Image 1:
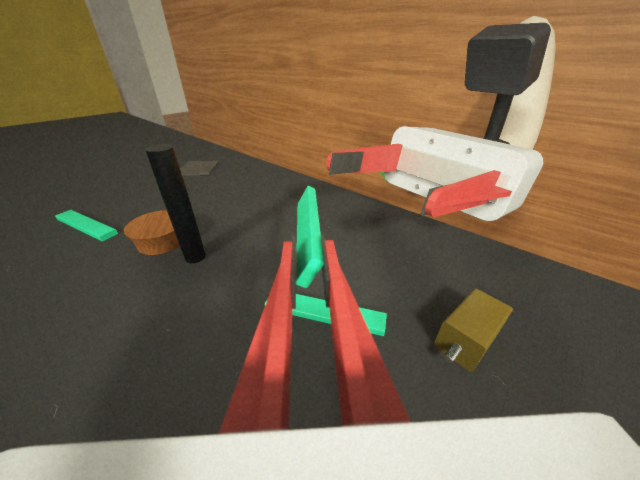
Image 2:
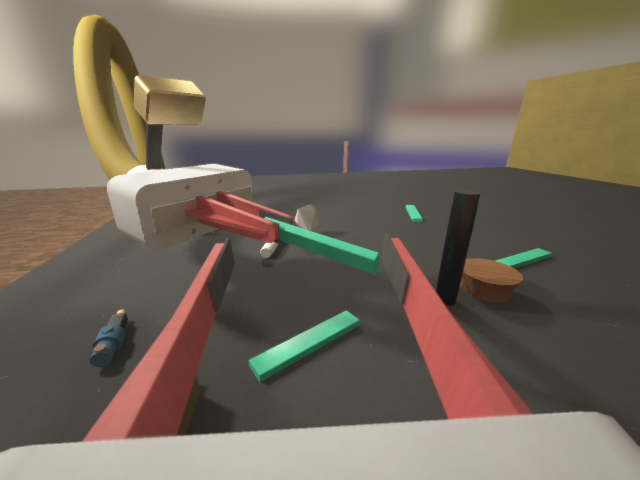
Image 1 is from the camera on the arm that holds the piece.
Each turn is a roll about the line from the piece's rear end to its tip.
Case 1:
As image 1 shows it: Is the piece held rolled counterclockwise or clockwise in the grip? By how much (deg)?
30° clockwise
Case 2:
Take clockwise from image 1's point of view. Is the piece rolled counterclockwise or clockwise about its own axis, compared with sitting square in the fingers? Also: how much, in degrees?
30° clockwise
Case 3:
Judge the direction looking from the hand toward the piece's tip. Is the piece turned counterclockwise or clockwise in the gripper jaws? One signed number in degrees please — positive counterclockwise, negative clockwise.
-30
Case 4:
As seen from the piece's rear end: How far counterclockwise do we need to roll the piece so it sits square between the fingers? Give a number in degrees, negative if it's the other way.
30
